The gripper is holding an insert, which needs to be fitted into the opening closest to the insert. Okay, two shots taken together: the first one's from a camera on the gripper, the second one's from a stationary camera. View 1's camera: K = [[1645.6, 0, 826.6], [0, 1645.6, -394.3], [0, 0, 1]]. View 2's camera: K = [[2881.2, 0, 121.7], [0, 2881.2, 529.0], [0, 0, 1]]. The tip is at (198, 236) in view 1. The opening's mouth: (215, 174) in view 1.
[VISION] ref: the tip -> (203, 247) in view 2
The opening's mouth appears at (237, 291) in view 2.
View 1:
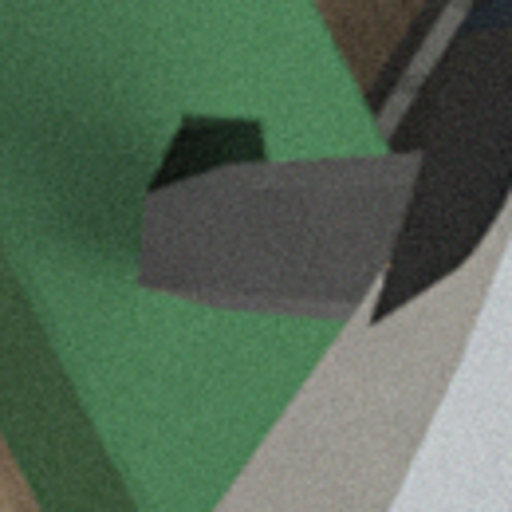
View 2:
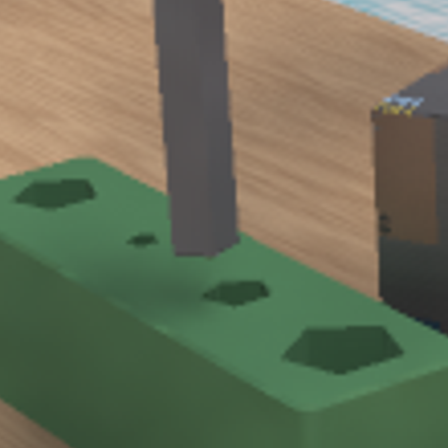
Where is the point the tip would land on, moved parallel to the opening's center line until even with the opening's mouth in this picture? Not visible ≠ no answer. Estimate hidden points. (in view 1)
(154, 235)
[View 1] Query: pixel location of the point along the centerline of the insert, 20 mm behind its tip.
(300, 238)
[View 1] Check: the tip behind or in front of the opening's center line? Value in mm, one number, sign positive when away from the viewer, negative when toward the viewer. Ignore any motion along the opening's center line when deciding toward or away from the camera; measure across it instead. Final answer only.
-4.9
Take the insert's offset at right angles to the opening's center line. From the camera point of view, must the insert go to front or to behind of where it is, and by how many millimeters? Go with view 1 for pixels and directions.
To behind, 4.9 mm
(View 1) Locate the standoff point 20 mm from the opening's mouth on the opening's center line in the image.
(310, 169)
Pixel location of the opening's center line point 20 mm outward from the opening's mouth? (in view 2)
(229, 176)
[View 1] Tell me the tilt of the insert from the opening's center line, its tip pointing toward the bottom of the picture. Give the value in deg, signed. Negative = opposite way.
0
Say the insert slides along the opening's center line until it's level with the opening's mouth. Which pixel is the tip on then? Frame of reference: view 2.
(207, 305)
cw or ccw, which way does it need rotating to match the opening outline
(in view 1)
cw
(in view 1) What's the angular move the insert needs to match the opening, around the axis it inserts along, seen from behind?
22 degrees clockwise
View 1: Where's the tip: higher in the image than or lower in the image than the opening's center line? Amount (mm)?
5.1 mm lower
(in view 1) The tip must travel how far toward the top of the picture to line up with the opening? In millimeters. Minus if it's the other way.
5.1
